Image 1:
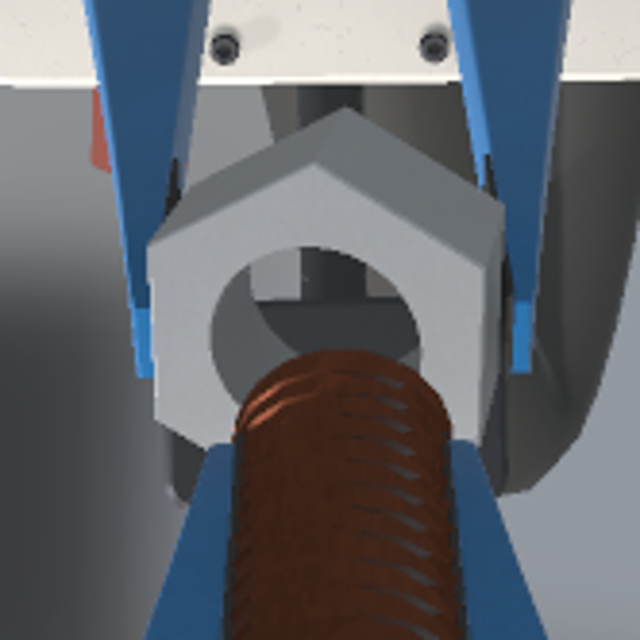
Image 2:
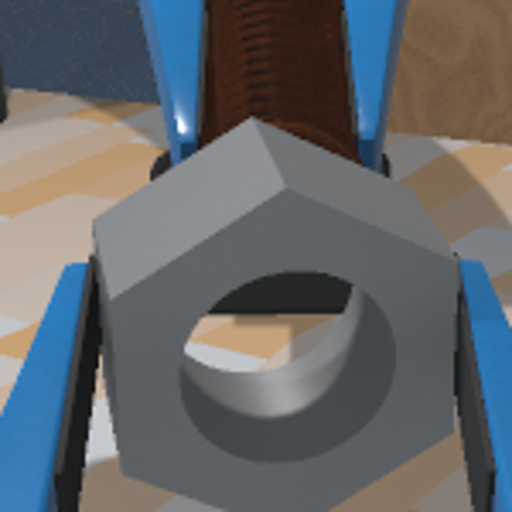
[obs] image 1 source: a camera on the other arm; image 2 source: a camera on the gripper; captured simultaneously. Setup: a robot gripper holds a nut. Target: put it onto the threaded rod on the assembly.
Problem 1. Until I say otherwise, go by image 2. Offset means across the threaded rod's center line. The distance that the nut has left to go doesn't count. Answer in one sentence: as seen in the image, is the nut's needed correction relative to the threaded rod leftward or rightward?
Its needed correction is rightward.
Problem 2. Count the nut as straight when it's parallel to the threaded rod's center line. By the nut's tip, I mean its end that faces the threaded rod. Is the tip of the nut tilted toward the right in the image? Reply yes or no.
no
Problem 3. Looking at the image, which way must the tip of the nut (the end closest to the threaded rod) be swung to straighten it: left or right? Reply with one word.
right
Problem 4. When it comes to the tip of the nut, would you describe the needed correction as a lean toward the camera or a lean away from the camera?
Toward
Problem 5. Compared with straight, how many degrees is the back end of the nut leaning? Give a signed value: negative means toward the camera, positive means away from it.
-7°
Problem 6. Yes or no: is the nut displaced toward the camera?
No
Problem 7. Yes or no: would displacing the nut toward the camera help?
Yes
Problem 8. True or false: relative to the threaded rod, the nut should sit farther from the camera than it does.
False
